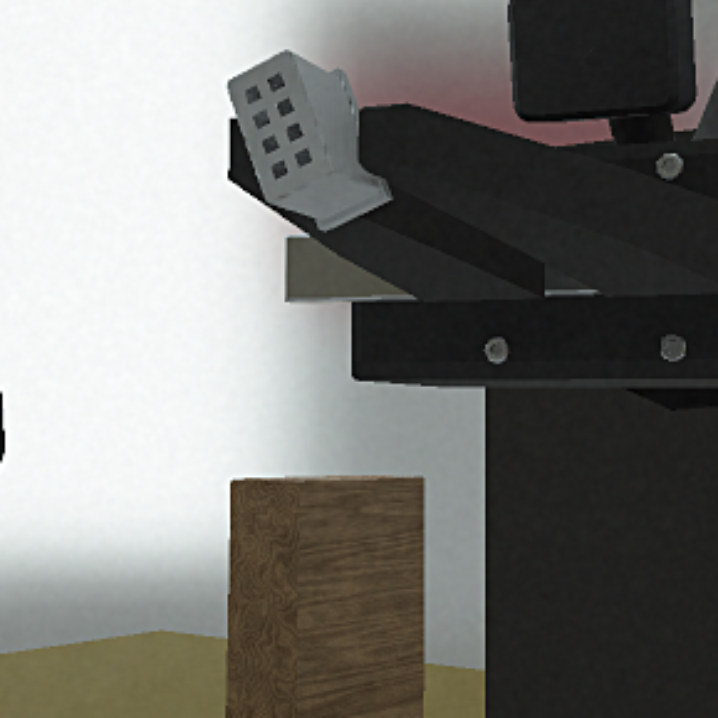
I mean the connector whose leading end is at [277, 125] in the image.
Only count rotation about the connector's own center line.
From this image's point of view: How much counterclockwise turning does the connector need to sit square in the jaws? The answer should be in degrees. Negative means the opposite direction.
-21.7

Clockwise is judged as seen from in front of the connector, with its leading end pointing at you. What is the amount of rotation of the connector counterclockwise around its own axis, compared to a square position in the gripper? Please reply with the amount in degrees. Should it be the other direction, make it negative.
21.7

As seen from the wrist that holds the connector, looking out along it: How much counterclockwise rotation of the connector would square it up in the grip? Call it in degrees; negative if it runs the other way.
21.7
